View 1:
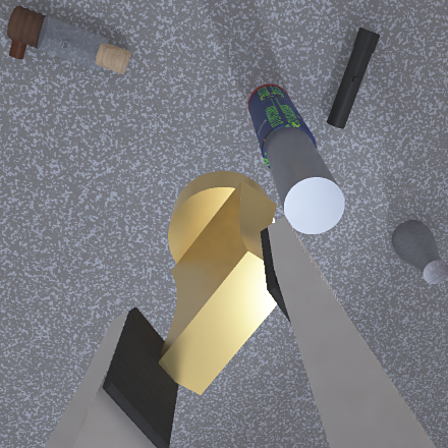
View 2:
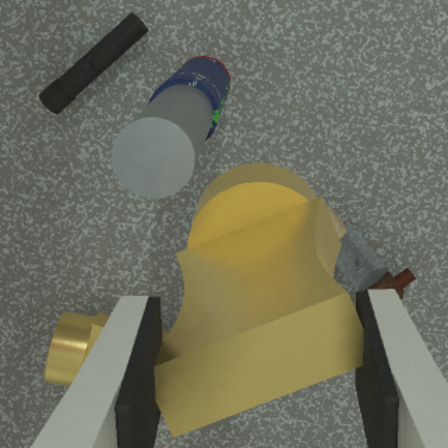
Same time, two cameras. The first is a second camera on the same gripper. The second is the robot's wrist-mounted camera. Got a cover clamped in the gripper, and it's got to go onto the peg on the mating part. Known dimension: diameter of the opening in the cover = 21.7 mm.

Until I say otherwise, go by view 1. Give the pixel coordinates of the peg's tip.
(314, 206)
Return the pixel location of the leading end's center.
(223, 218)
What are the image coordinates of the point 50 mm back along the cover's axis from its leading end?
(223, 299)
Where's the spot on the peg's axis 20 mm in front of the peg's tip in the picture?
(326, 231)
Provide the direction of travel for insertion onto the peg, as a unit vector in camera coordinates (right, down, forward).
[-0.17, -0.38, 0.91]
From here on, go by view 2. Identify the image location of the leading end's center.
(258, 224)
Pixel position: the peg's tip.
(153, 158)
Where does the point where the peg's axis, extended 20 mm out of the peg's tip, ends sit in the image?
(139, 179)
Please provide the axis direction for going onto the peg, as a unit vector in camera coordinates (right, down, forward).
[-0.03, -0.16, 0.99]
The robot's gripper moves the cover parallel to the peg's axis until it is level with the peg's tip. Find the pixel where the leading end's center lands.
(258, 216)
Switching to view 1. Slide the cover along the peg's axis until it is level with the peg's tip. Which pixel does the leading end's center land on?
(223, 210)
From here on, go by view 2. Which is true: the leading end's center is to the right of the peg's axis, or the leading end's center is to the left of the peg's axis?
Right
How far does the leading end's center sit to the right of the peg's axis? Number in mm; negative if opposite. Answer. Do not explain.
29.0
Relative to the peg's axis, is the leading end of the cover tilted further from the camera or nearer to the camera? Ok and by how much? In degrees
Nearer, 2°
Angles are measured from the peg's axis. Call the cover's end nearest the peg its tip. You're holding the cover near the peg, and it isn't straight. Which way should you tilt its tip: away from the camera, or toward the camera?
away
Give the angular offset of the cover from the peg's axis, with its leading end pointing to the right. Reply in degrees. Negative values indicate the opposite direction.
-1
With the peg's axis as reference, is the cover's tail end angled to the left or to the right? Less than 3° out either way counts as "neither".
neither
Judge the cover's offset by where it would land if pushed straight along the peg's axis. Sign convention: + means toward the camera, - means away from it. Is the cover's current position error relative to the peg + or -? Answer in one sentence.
The error is -.
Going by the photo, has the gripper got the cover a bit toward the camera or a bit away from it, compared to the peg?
A bit away from the camera, 7.0 mm.
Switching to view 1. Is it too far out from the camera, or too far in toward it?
Too far in toward the camera, 6.7 mm.
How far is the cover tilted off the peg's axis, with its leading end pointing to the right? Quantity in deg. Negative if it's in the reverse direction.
1
